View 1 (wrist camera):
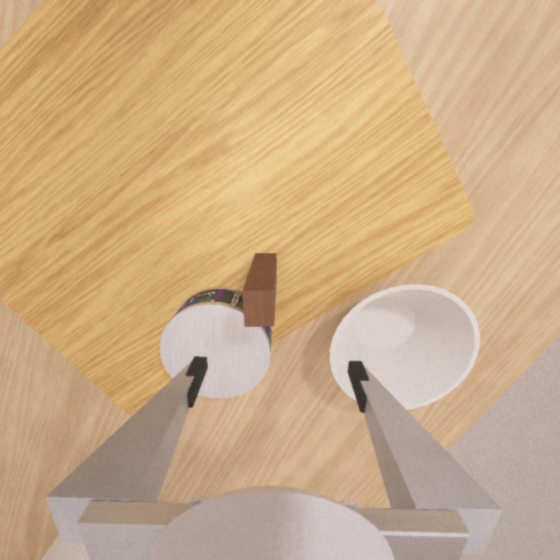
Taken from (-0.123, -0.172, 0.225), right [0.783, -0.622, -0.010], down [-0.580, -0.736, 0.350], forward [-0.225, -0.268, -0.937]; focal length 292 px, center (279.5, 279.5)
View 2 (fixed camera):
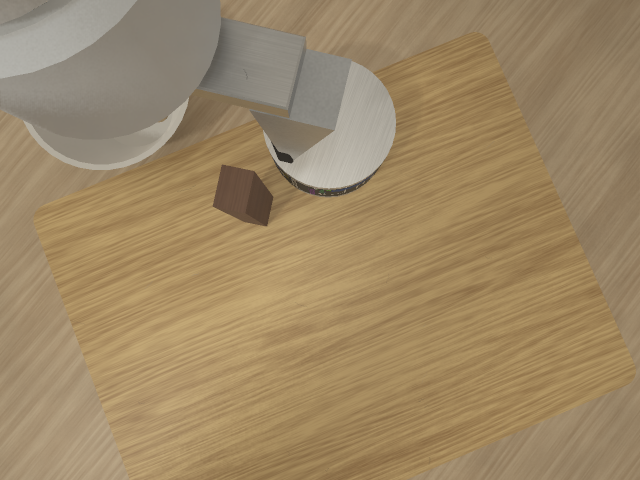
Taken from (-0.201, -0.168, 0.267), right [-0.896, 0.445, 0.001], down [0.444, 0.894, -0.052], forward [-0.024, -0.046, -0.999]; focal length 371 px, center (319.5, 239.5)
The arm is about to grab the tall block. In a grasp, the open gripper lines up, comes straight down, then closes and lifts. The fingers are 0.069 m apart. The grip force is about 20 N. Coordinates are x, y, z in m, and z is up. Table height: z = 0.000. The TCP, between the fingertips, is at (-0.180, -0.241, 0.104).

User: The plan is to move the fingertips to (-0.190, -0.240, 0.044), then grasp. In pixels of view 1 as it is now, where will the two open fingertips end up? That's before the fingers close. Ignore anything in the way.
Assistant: (217, 315) and (316, 318)

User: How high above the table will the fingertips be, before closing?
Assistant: 0.044 m

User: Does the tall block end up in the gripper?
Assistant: No.
